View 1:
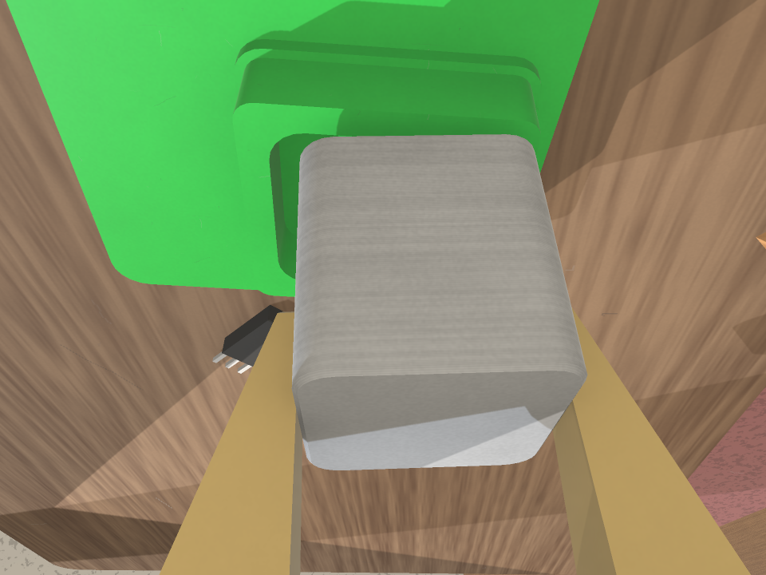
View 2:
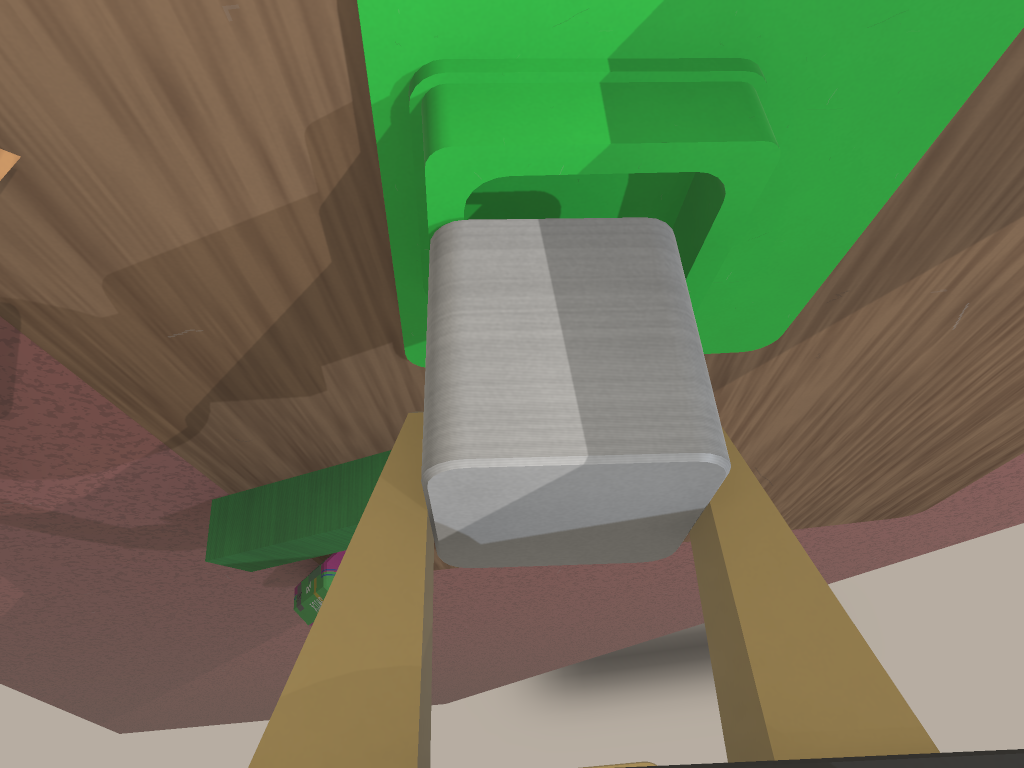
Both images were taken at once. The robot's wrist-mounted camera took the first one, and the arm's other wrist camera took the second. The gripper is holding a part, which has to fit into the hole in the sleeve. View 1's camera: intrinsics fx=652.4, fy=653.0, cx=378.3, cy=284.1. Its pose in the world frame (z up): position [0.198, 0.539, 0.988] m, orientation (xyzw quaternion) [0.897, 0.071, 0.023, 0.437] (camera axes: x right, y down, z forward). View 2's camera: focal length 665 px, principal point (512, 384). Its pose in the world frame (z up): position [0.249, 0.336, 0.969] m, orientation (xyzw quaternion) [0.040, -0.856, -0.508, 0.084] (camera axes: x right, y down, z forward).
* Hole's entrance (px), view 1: (379, 221)
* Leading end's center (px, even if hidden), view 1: (412, 210)
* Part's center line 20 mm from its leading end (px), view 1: (419, 291)
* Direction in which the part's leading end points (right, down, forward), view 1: [-0.04, -0.84, 0.55]
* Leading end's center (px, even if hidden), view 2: (547, 298)
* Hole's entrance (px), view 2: (582, 263)
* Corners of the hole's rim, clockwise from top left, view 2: (464, 177), (738, 170), (664, 323), (462, 333)
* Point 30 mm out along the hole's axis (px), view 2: (608, 399)
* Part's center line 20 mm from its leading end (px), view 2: (554, 381)
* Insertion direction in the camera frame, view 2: [-0.10, -0.88, 0.47]
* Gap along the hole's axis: 3.1 mm
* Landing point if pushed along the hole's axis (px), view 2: (545, 286)
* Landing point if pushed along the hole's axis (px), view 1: (412, 200)
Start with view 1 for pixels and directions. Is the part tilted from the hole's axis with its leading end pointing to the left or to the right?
Left
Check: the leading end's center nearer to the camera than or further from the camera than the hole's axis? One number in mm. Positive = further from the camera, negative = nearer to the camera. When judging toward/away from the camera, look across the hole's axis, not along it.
-6.5
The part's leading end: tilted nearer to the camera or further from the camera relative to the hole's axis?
Nearer
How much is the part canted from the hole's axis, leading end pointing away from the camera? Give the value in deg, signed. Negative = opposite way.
-5
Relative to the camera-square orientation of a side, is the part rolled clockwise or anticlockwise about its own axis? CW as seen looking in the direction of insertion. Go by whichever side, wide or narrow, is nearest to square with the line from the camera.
Clockwise
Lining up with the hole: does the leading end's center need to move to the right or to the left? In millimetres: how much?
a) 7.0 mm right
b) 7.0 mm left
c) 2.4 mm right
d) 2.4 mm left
b
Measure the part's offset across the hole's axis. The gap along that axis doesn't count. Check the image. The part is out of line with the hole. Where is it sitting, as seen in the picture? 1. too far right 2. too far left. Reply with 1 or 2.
1
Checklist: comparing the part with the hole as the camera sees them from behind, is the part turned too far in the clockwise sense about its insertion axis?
No
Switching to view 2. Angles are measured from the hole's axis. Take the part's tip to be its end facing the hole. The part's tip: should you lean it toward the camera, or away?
toward
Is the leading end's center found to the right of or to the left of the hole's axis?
Left
